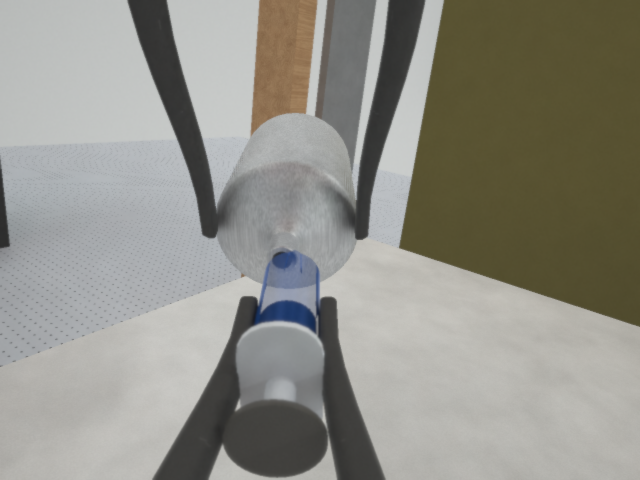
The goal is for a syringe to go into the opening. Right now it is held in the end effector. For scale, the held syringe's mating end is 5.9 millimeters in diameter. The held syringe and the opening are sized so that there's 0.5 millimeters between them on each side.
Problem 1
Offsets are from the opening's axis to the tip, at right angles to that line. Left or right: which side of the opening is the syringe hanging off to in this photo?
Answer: right
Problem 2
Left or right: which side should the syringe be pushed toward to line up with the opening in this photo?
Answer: left
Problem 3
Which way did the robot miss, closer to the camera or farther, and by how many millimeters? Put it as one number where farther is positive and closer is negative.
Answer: -2.4 mm
